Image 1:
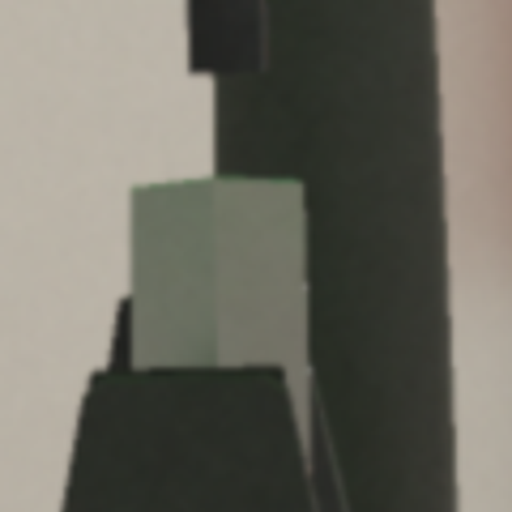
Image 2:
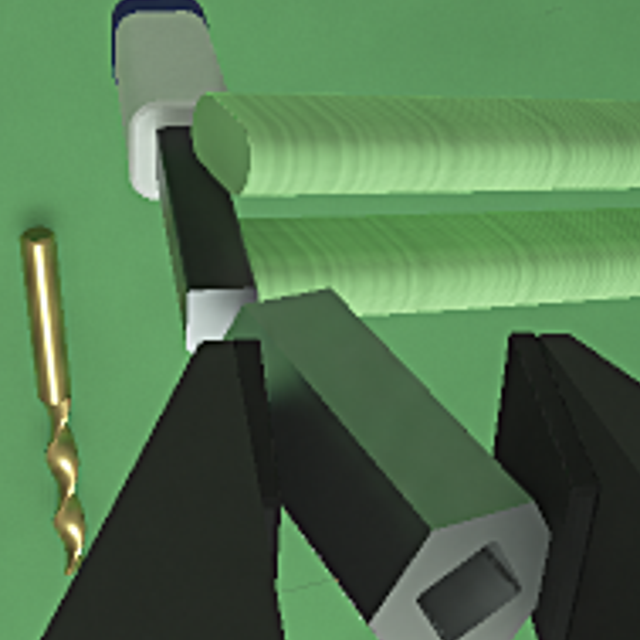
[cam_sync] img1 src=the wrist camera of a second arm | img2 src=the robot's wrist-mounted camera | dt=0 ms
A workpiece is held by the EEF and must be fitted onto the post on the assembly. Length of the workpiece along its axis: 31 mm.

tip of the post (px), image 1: (228, 70)
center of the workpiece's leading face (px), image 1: (218, 190)
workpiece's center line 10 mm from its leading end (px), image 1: (221, 312)
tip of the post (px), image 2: (222, 320)
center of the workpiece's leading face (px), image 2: (281, 365)
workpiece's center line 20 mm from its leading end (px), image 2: (394, 501)
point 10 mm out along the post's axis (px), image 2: (236, 381)
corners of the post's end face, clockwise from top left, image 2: (187, 290), (258, 287), (256, 348), (186, 352)
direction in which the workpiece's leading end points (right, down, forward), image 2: [-0.33, -0.39, 0.86]
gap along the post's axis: 9.4 mm
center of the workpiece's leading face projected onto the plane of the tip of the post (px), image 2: (265, 308)
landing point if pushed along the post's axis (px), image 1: (214, 75)
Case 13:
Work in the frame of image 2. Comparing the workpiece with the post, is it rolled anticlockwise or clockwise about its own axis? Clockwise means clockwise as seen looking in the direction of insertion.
anticlockwise
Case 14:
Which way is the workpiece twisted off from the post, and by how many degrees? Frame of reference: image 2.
Counterclockwise, 29°
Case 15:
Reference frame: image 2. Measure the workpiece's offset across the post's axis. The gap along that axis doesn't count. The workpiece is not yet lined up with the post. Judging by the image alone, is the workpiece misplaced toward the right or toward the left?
Toward the right
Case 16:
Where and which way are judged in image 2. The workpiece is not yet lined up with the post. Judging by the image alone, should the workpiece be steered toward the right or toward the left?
Toward the left
